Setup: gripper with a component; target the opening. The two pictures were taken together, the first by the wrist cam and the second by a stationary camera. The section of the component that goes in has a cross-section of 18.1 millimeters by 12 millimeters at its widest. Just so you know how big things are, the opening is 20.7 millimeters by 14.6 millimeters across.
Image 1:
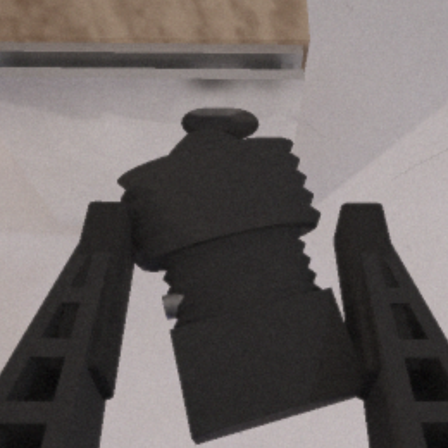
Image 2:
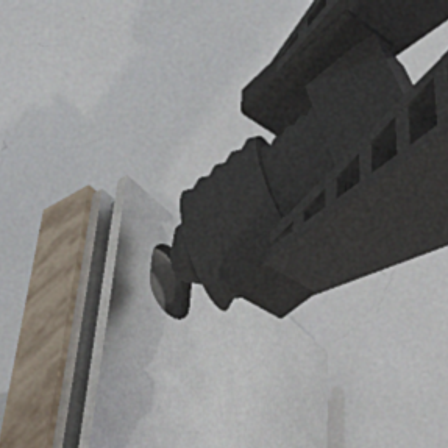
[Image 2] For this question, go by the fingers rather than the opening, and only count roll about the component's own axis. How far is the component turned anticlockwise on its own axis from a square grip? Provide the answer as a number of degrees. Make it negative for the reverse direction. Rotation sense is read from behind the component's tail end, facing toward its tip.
0

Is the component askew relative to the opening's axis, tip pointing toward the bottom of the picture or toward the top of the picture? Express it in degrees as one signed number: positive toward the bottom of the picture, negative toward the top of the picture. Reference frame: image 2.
11

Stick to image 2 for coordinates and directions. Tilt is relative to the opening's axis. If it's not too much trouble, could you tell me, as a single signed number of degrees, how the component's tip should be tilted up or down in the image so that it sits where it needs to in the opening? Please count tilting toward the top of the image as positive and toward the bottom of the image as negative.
+11°

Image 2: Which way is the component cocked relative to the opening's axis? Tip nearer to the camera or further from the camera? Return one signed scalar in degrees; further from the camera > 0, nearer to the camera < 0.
-10

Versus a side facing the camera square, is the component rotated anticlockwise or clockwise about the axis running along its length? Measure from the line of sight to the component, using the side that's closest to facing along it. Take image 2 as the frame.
anticlockwise

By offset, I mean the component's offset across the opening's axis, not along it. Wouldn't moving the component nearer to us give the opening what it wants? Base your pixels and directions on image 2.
No

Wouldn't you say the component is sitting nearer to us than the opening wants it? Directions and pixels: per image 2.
Yes

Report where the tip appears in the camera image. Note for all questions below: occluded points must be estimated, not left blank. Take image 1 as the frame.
x=200, y=136

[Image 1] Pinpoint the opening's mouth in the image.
x=220, y=124

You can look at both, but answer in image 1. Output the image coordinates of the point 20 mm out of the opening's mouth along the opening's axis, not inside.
x=218, y=191

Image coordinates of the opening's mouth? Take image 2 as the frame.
x=171, y=281

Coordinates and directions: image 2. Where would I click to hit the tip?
x=178, y=268

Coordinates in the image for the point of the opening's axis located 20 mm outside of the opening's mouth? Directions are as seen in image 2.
x=237, y=248

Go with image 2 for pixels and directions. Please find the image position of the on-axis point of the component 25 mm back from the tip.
x=261, y=203

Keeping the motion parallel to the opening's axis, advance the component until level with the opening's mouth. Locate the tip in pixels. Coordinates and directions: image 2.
x=151, y=281

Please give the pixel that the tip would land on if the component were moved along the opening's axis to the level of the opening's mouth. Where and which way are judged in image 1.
x=201, y=110

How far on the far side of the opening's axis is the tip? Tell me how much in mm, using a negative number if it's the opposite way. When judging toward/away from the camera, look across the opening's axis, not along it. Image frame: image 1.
-6.0
